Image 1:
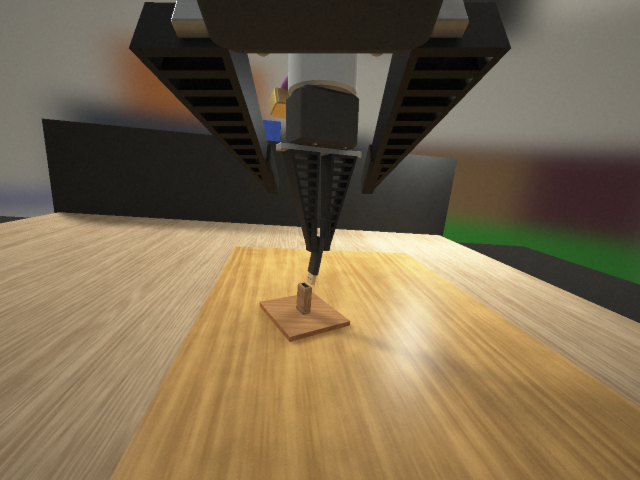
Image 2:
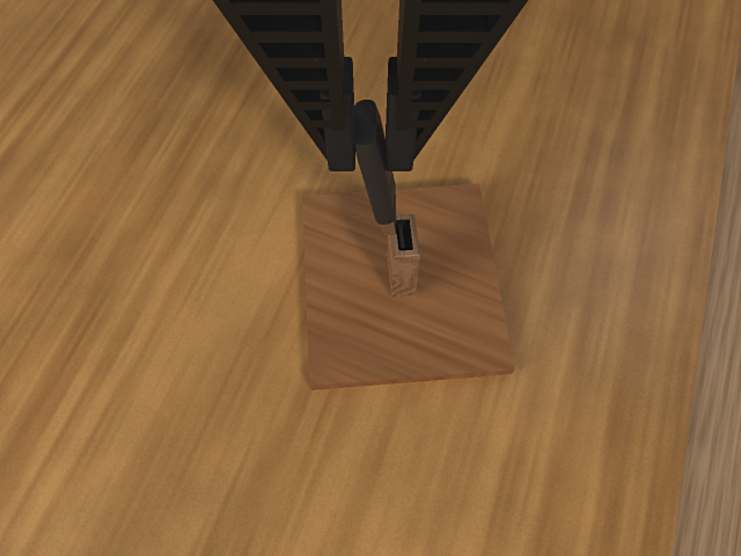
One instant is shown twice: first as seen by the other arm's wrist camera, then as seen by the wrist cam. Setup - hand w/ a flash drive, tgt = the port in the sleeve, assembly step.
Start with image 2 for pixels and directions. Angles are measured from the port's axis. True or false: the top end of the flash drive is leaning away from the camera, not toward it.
False

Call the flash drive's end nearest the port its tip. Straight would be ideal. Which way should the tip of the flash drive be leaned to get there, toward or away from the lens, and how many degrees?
Toward the lens, 2°

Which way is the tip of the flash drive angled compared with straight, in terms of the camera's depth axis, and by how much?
Away from the camera, 2°

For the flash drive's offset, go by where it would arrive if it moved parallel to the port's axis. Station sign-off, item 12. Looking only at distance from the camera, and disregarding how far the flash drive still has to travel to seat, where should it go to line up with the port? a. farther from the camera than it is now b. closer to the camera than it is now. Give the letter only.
b

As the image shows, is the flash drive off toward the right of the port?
No

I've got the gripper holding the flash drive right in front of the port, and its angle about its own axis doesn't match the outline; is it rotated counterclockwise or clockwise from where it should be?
It's rotated 5° clockwise from where it should be.

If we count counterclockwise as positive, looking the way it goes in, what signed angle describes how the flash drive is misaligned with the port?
-5°

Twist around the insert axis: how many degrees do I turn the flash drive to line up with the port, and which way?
5°, counterclockwise

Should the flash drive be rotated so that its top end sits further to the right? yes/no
yes

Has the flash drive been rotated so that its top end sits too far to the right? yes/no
no

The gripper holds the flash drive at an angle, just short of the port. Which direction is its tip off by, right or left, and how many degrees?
Right, 8 degrees
